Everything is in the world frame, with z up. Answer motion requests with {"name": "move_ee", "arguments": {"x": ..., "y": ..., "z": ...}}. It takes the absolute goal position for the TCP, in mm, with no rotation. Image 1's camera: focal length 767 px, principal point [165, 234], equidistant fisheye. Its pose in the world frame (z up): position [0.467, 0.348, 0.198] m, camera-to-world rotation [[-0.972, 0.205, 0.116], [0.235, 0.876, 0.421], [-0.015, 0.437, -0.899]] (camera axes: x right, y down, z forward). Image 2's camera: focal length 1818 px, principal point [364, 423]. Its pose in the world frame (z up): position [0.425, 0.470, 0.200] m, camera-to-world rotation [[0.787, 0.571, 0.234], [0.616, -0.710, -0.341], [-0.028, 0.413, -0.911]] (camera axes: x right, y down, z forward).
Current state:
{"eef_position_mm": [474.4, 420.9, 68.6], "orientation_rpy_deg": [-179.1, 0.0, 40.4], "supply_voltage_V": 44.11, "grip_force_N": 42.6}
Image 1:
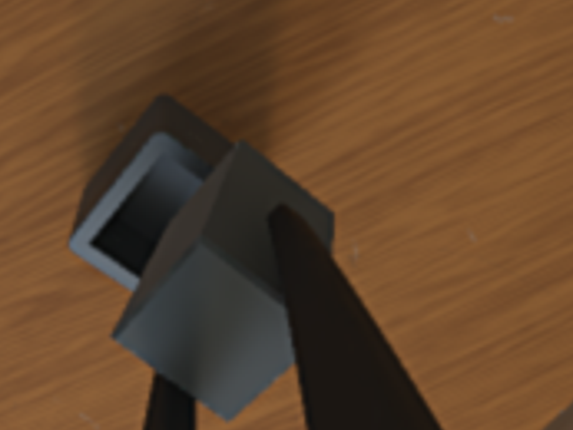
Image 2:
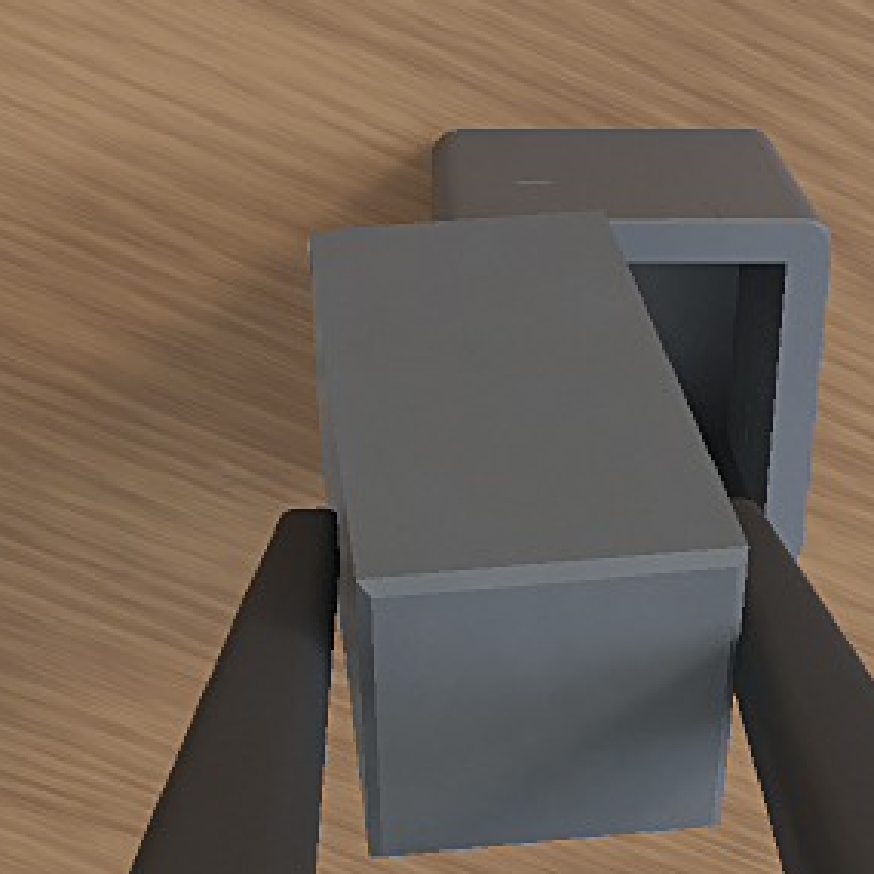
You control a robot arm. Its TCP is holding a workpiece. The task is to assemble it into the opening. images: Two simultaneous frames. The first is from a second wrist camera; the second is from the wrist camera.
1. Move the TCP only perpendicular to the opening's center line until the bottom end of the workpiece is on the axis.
{"name": "move_ee", "arguments": {"x": 493.5, "y": 424.4, "z": 68.6}}

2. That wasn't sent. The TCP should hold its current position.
{"name": "move_ee", "arguments": {"x": 474.4, "y": 420.9, "z": 68.6}}
